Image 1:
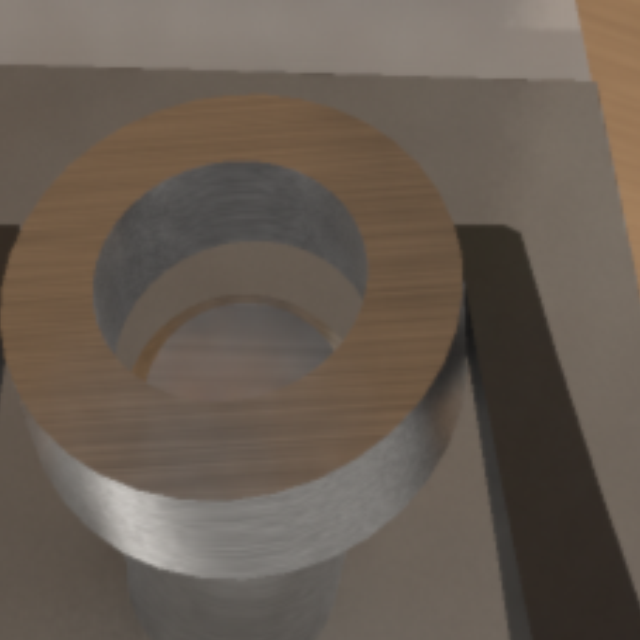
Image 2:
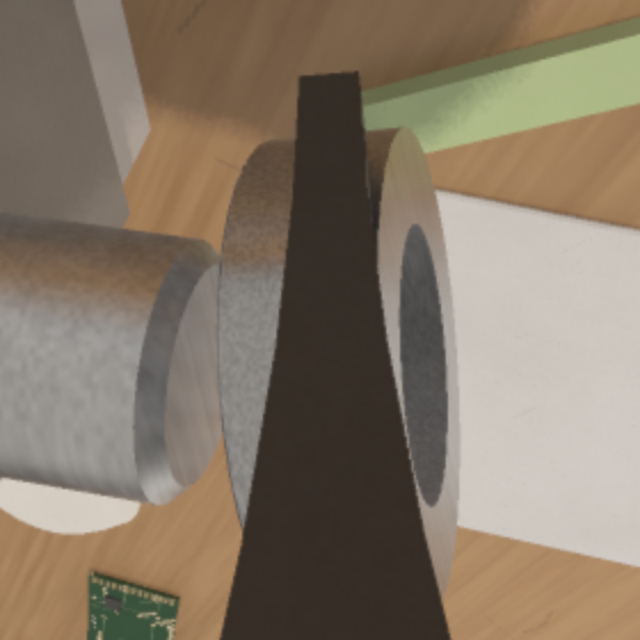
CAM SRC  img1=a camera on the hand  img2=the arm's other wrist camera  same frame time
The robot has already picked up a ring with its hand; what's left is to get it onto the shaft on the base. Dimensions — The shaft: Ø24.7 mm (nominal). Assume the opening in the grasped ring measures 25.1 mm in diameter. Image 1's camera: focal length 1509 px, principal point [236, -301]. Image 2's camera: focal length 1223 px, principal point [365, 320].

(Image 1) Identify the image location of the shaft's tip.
[248, 403]
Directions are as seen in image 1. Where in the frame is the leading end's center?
[244, 352]
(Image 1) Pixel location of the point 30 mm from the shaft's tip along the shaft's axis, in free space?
[264, 246]
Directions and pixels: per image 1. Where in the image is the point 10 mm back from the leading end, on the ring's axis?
[232, 288]
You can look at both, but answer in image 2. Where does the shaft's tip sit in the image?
[205, 375]
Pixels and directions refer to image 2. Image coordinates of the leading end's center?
[291, 372]
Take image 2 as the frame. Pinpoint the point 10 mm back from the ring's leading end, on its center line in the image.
[399, 366]
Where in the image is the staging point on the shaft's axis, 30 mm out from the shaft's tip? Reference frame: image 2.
[531, 426]
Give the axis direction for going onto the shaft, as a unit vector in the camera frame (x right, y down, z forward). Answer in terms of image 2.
[-0.97, -0.14, 0.17]
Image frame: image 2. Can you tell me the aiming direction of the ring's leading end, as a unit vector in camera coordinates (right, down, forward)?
[-0.98, 0.06, 0.21]
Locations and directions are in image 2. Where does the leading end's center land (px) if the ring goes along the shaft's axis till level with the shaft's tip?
[208, 359]
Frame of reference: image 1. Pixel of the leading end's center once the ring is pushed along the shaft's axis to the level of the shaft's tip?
[241, 390]
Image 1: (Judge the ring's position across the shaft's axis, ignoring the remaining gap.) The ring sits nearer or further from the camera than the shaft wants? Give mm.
Further, 1.2 mm.
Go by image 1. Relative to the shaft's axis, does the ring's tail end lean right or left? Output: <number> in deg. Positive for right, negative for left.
-9.7
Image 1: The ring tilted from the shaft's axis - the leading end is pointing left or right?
Right
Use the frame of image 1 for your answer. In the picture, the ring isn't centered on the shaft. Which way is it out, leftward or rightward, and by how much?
Leftward, 0.8 mm
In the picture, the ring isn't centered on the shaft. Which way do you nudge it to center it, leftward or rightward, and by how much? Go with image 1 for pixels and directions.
Rightward, 0.8 mm
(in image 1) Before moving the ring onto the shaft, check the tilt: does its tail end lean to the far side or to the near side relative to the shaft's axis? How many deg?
Far side, 6.9 degrees
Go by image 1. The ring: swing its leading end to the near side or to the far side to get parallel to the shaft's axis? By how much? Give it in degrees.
Far side, 6.9 degrees
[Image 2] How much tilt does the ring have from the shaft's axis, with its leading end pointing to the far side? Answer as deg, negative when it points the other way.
+2.9
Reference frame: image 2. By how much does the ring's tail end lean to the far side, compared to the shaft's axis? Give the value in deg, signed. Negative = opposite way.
-2.9
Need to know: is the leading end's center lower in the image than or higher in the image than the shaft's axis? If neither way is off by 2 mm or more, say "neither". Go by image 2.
neither
